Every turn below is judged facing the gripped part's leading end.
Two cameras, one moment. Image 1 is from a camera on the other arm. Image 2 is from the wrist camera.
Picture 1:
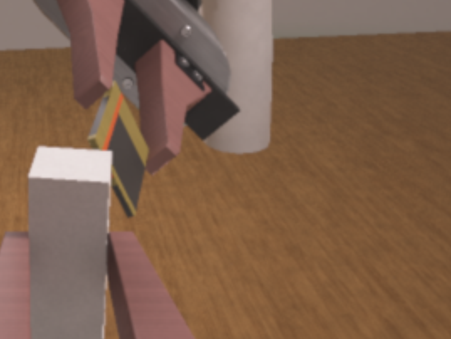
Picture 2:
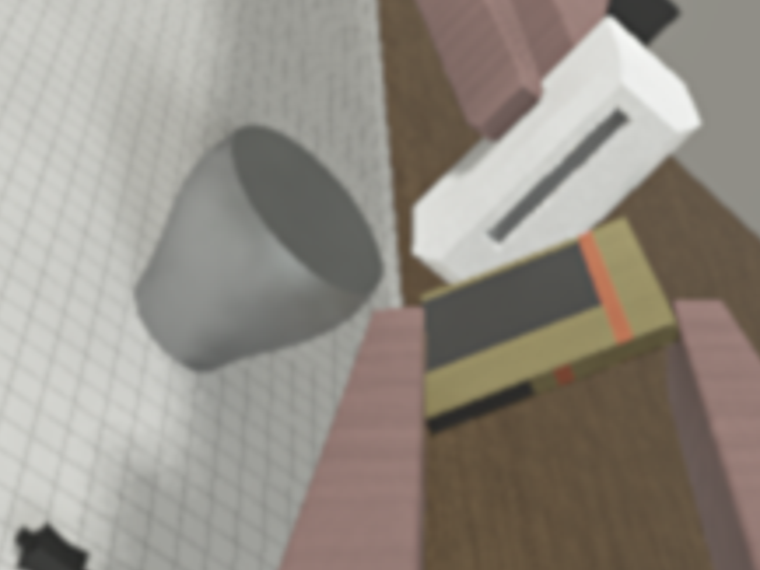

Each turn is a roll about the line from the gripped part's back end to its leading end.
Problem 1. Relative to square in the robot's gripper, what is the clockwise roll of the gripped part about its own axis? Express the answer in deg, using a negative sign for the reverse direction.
20

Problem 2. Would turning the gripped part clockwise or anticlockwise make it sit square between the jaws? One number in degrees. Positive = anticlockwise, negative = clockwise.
20
